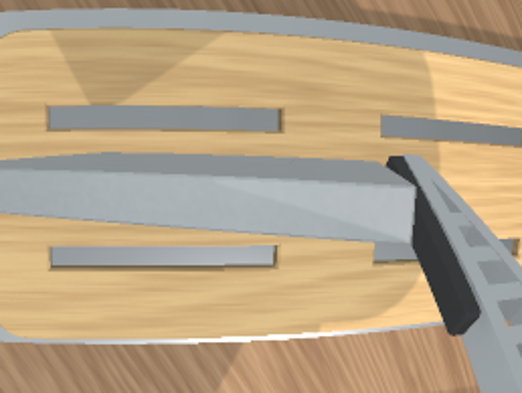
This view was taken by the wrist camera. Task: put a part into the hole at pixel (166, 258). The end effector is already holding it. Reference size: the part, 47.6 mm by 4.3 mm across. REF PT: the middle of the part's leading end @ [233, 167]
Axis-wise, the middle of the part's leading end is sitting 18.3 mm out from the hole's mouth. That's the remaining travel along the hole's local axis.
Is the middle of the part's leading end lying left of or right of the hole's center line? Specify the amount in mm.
Right, 9.2 mm

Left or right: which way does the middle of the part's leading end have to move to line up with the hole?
Left

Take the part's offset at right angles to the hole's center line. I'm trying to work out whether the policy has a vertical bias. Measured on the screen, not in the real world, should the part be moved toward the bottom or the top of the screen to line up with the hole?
Bottom

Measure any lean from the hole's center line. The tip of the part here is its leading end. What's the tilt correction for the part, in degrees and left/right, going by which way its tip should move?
26° left
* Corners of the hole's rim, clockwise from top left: [49, 246], [278, 245], [277, 267], [49, 269]
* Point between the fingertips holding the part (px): [184, 161]
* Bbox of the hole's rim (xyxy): [49, 245, 278, 269]
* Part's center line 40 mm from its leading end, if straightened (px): [331, 195]
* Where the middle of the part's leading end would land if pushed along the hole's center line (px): [212, 162]
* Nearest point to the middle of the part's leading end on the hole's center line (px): [176, 283]
